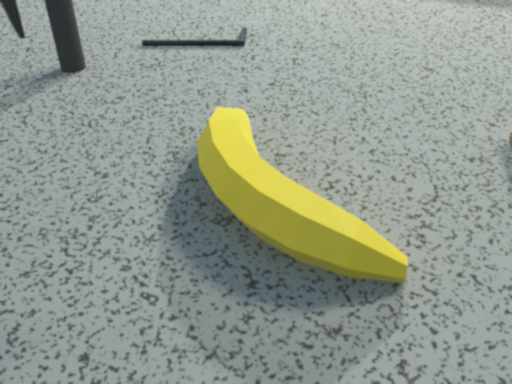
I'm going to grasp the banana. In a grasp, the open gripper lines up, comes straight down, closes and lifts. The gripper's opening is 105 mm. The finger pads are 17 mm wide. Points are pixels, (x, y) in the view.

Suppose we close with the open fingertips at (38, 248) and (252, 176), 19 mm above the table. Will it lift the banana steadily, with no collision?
No.
